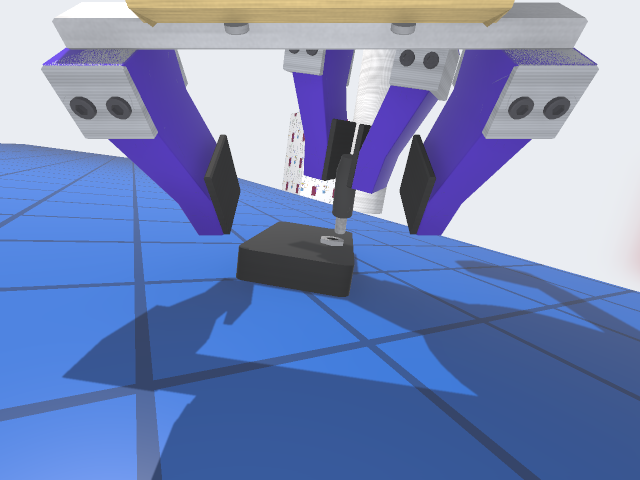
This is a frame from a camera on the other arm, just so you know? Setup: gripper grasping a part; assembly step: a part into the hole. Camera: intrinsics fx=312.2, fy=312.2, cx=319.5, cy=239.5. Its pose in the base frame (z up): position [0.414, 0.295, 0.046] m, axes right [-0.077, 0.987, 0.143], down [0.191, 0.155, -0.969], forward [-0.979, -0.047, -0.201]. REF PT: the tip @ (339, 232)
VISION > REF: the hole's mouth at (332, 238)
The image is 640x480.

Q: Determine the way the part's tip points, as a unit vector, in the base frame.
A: [-0.37, 0.03, -0.93]

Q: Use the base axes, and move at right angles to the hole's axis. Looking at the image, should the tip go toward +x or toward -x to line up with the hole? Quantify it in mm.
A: Unclear from this view: somewhere between 4 mm -x and 7 mm +x. A closer look or another angle would help.

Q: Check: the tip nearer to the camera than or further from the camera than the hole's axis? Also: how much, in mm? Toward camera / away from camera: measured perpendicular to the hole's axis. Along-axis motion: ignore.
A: Hard to tell from this view: somewhere between 4 mm nearer and 7 mm further. A closer look or another angle would help.

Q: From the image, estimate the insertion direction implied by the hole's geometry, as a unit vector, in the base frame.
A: [0.00, 0.00, -1.00]

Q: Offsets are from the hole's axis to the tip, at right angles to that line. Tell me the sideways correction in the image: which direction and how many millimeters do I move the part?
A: Left, 3 mm

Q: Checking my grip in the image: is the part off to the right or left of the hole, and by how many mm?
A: Right, 3 mm

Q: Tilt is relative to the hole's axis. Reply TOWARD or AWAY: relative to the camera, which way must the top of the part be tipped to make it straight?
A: AWAY

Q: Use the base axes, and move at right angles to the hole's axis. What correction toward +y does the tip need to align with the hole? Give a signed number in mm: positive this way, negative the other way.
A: -3
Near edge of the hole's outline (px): (332, 240)
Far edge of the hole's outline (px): (332, 237)
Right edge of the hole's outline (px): (338, 239)
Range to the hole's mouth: 15.8 cm
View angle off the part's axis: 59°
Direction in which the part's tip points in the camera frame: [-0.07, 0.83, 0.55]
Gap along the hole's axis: 3 mm
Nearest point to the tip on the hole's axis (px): (333, 232)
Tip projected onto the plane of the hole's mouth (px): (338, 239)
